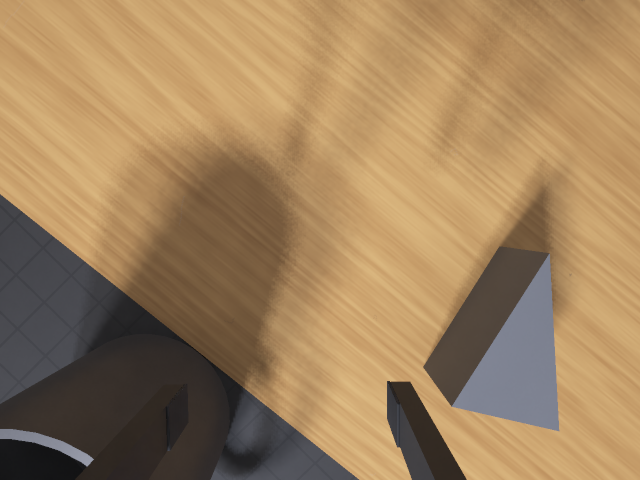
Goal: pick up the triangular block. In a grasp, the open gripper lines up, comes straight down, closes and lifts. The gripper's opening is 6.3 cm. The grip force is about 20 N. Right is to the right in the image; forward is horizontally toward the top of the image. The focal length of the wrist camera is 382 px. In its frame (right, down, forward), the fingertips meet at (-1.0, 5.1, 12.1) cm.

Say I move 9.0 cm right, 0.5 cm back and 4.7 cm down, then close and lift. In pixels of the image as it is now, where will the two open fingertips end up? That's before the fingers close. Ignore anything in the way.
(429, 361) and (572, 360)

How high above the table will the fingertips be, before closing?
3.6 cm

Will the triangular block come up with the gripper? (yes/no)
yes
